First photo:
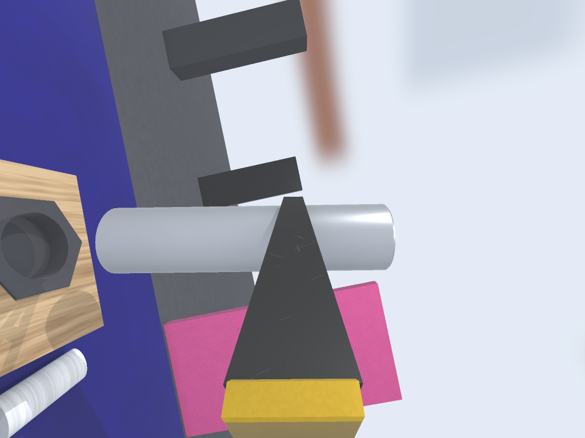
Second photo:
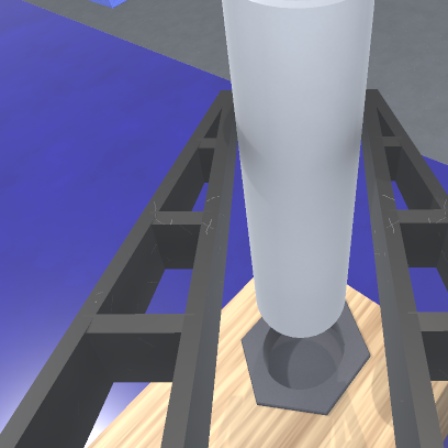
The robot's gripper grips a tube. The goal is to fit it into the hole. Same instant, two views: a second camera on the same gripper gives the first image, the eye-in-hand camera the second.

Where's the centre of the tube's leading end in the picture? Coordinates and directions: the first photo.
(118,240)
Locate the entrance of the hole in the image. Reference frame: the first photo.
(38,245)
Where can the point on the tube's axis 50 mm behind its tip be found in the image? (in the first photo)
(217,239)
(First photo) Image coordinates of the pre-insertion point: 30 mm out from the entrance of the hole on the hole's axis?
(95,233)
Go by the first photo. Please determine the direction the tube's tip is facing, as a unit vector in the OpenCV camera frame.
[-1.00, 0.01, 0.01]
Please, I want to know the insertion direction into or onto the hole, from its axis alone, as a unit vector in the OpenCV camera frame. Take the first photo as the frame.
[-0.98, 0.21, 0.05]
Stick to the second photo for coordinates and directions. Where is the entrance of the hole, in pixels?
(303,346)
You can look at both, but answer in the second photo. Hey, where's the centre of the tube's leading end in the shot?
(300,292)
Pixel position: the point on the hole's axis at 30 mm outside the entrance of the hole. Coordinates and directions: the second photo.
(289,304)
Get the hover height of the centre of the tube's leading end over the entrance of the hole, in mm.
39.5 mm
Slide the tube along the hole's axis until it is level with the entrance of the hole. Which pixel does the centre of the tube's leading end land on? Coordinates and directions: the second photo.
(317,350)
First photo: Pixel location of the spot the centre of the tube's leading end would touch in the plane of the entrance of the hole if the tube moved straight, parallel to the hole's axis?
(45,256)
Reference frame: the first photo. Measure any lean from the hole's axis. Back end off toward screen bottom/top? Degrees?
Toward screen bottom, 11°
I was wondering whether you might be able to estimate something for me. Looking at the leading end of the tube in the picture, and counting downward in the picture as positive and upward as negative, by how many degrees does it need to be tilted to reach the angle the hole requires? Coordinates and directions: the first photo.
+11°
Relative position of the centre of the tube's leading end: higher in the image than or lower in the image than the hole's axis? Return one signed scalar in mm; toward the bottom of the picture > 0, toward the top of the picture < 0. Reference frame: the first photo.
6.1
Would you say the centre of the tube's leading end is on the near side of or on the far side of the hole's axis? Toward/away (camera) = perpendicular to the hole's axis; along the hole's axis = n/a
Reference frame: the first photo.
Far side
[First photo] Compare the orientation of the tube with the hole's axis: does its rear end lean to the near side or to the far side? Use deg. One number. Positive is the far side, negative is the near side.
1
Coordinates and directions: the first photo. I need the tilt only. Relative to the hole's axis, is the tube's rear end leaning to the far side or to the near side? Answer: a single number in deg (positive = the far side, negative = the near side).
1
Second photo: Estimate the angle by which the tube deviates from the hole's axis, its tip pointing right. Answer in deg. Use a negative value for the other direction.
-8
